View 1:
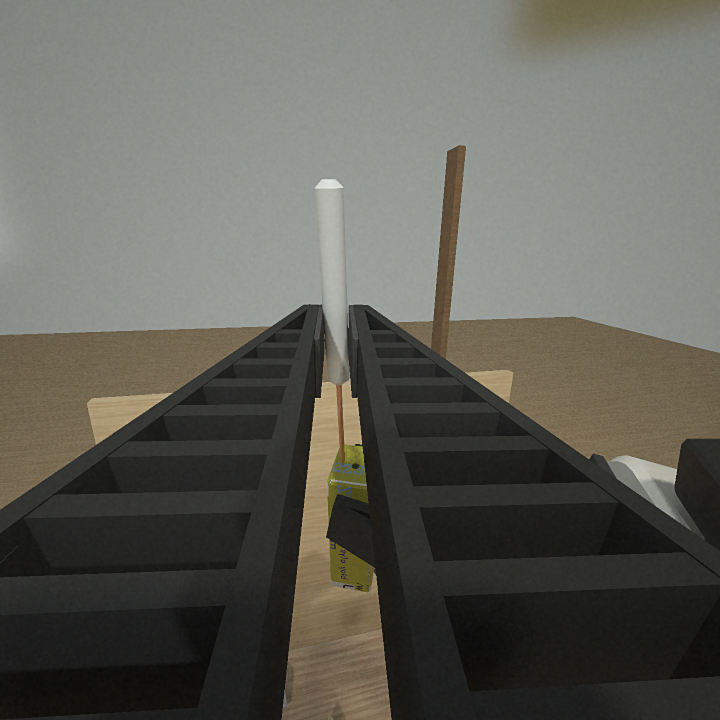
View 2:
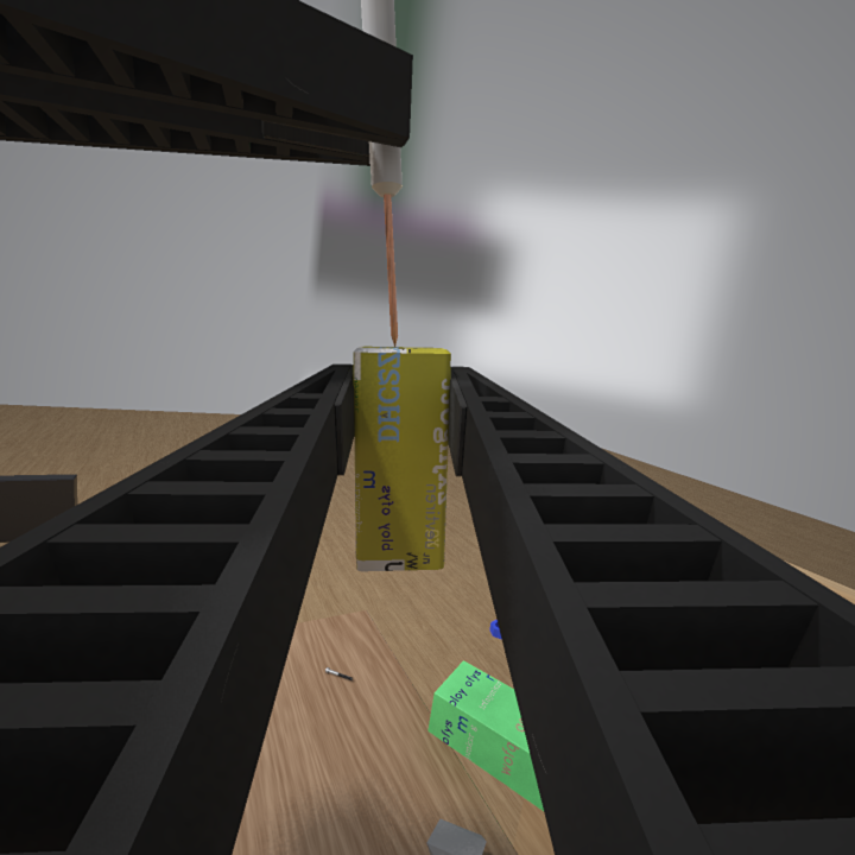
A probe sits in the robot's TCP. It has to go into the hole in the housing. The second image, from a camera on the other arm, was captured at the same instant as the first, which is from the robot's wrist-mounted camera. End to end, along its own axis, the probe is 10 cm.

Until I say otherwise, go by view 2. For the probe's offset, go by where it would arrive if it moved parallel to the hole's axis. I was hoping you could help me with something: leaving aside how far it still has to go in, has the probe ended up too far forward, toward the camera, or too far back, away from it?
back
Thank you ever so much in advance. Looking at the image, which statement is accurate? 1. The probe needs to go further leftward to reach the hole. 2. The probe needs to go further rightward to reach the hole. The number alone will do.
2
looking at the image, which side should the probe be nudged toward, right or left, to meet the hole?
right
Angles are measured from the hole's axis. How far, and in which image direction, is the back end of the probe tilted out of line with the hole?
3° to the left
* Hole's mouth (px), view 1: (355, 465)
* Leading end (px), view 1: (342, 464)
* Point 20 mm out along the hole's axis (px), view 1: (355, 422)
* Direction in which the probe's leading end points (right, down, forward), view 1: [0.02, 0.88, 0.47]
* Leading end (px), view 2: (395, 346)
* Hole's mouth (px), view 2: (397, 347)
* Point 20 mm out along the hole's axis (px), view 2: (398, 266)
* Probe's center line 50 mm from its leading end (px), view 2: (384, 141)
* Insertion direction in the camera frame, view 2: [-0.02, 0.98, 0.21]
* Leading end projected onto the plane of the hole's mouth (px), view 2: (395, 347)
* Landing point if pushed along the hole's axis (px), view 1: (342, 465)
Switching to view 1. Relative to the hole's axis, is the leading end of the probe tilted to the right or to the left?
Right
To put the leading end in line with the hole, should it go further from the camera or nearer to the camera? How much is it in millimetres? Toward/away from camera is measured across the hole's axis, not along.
Nearer, 0.4 mm
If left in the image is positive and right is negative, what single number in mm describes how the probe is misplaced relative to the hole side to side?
+4.9 mm
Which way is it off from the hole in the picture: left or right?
Left
